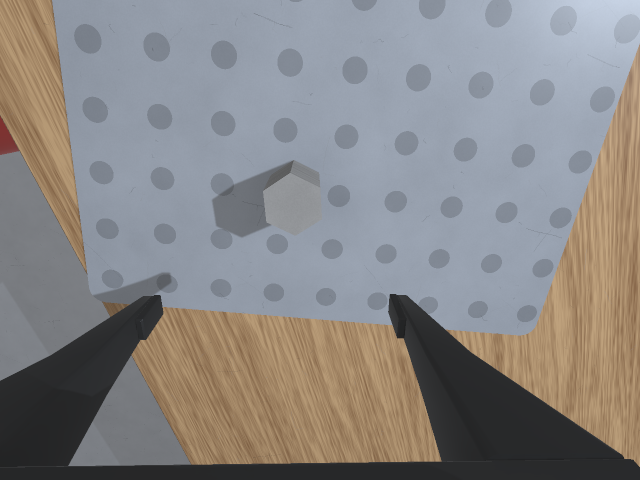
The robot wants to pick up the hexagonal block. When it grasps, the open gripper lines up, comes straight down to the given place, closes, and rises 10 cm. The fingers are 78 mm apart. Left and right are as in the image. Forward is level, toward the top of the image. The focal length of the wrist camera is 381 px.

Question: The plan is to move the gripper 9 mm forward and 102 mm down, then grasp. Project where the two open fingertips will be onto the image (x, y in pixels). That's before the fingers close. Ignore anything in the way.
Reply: [224, 200] and [357, 200]

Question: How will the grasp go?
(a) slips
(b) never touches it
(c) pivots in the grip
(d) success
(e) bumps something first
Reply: d

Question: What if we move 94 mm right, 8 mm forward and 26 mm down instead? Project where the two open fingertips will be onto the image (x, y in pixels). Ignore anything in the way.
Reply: [417, 251] and [606, 250]

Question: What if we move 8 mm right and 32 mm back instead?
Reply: [195, 378] and [402, 376]
